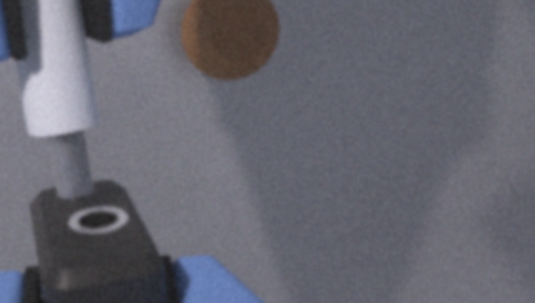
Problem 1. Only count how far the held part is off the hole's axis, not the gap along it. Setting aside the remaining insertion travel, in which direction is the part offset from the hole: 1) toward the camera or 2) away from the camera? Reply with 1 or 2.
2
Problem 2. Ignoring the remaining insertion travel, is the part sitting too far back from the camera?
Yes.
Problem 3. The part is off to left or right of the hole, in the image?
Left
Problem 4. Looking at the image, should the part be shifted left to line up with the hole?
No
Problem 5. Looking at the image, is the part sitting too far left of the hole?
Yes
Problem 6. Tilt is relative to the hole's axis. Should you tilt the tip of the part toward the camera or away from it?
away
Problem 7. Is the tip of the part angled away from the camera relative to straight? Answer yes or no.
no
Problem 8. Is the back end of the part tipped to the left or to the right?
left
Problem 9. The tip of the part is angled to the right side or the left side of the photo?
It is angled to the right side.
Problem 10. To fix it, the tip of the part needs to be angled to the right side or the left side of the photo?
It needs to be angled to the left side.
